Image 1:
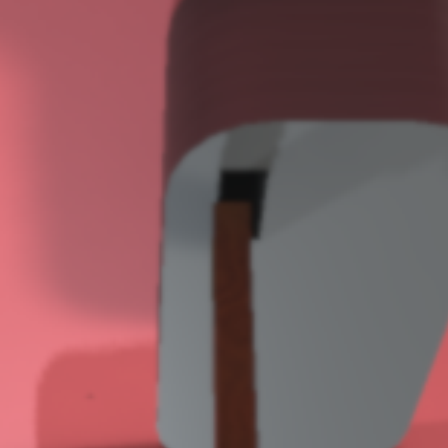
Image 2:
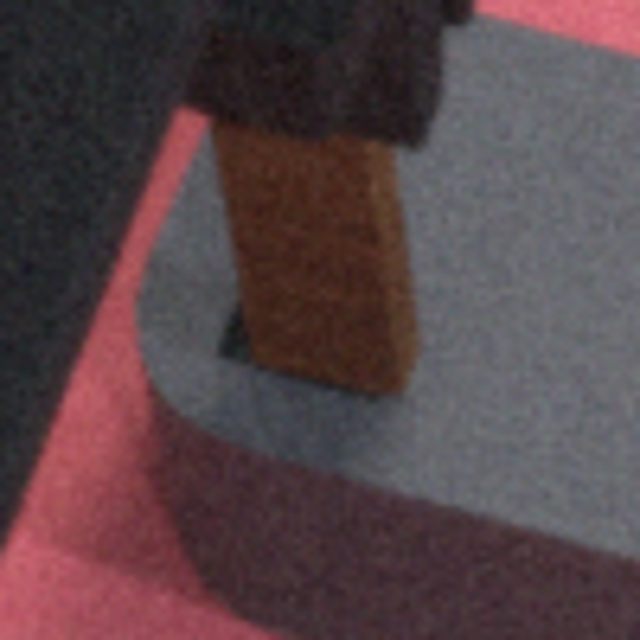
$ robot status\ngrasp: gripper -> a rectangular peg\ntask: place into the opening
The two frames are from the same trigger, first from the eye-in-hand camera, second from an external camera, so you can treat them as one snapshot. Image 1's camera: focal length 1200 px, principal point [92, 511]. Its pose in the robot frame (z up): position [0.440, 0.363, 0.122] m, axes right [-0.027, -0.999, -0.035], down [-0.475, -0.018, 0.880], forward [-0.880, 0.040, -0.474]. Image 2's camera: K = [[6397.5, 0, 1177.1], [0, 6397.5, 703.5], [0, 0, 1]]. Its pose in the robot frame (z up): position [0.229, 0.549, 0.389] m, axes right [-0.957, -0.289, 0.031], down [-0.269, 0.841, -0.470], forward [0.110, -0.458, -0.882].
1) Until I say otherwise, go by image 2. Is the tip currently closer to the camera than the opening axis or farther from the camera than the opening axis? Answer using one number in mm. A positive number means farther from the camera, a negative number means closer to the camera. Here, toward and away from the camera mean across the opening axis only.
-2

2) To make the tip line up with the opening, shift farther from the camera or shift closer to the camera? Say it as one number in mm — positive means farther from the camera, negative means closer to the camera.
2
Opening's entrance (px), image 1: [240, 206]
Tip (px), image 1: [229, 233]
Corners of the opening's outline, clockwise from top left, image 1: [220, 169], [269, 169], [259, 240], [213, 240]
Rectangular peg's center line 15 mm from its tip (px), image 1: [232, 339]
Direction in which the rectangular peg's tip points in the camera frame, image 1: [0.03, -0.88, 0.47]
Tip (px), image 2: [337, 354]
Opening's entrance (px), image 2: [310, 346]
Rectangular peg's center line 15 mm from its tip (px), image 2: [317, 232]
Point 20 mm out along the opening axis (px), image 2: [282, 182]
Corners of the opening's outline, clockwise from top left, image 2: [242, 290], [407, 336], [378, 403], [213, 356]
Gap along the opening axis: 2 mm
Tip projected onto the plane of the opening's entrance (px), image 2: [340, 369]
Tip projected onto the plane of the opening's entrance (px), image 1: [229, 220]

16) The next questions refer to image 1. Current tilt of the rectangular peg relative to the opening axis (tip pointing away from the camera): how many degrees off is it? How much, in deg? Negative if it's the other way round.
0

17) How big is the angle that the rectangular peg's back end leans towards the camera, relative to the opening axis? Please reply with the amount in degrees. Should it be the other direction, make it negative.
0
